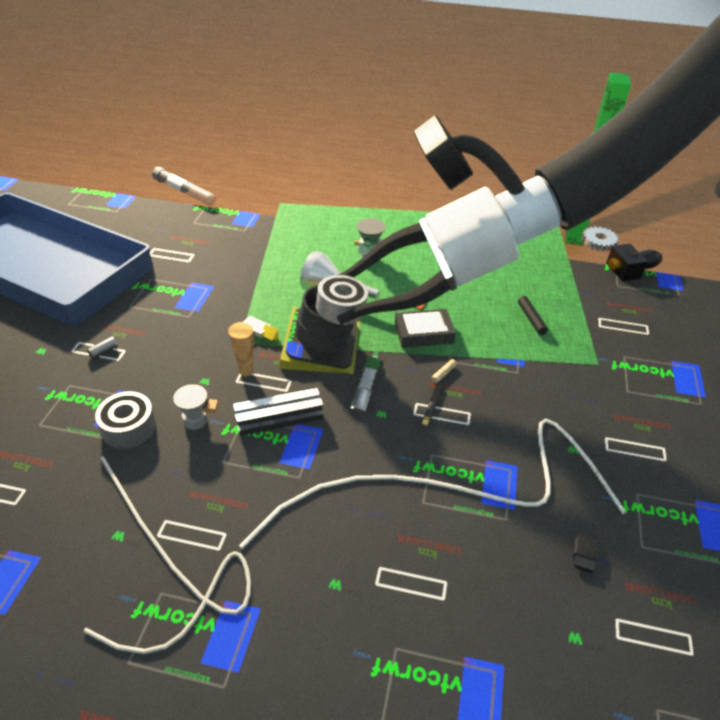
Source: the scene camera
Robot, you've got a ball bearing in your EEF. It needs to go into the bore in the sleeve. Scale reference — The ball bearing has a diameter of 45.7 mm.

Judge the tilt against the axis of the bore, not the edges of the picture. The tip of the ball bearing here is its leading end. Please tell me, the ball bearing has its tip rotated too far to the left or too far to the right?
Too far to the right.
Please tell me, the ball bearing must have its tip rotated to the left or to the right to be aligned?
To the left.
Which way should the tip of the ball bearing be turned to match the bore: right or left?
Left
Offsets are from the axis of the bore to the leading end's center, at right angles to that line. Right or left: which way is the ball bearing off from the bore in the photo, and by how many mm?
Right, 12 mm
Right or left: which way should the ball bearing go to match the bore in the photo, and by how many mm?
Left, 12 mm
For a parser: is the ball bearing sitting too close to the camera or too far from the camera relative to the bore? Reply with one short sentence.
It is too close to the camera.
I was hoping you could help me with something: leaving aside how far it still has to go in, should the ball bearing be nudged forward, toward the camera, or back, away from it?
back
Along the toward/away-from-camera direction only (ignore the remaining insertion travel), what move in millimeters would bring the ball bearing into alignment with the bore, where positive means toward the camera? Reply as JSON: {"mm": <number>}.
{"mm": -14}
